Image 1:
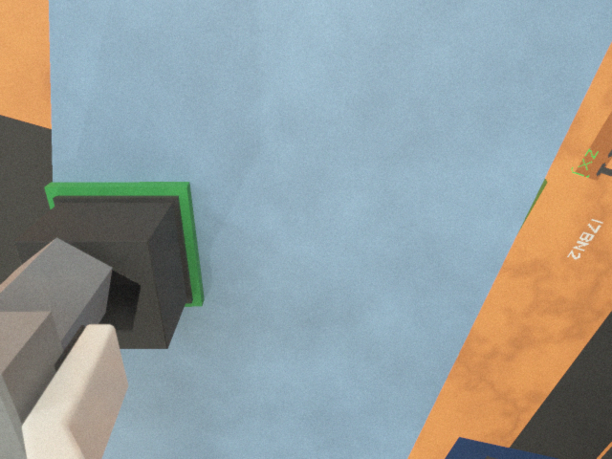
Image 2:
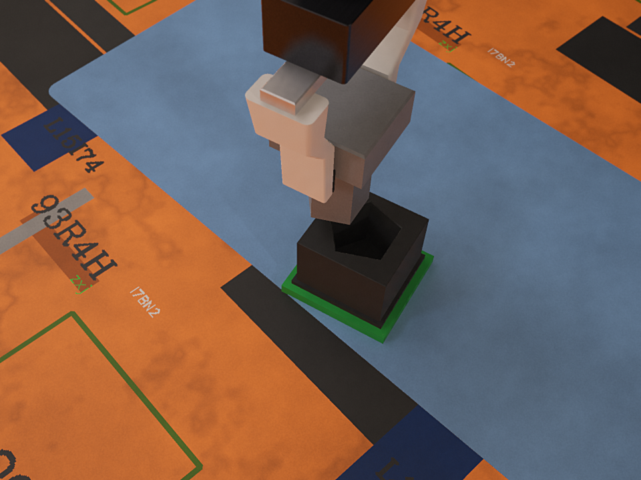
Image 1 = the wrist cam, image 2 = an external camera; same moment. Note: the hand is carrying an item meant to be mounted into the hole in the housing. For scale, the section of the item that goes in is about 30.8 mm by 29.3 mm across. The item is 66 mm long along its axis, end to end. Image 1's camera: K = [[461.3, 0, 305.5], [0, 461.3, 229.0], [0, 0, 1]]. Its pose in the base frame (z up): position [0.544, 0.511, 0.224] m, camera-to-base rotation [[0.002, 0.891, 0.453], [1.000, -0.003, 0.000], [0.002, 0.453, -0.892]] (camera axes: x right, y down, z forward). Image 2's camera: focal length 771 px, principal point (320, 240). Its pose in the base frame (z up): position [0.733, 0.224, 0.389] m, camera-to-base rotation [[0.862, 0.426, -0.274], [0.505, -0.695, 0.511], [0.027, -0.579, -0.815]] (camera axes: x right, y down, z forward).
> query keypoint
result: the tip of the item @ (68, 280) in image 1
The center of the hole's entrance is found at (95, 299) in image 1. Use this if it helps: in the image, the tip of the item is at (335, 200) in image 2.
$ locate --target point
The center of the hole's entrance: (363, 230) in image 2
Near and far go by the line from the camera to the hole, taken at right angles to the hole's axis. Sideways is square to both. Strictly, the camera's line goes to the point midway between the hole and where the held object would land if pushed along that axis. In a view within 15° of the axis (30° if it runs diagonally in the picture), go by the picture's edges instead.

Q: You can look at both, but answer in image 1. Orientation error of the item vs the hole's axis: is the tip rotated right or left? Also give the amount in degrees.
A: 0°
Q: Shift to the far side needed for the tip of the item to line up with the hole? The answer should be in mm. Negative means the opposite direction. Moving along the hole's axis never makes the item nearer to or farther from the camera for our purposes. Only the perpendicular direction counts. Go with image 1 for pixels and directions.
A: 13
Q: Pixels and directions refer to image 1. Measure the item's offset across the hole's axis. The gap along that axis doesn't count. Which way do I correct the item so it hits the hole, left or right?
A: right
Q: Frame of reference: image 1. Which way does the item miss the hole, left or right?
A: left
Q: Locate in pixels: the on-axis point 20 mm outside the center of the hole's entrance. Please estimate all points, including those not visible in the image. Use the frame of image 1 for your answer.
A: (71, 334)
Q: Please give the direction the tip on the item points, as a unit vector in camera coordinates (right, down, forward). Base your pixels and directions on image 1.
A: [0.00, -0.46, 0.89]
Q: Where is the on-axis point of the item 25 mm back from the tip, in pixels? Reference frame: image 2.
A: (338, 166)
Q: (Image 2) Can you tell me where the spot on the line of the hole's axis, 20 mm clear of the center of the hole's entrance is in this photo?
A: (367, 205)
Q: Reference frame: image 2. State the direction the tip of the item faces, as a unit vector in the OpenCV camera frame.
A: [-0.03, 0.58, 0.81]
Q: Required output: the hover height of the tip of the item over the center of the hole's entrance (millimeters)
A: 13
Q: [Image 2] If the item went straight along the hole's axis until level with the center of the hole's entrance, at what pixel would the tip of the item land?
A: (334, 216)
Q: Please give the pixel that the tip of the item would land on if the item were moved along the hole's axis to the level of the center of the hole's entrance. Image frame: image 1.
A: (85, 260)
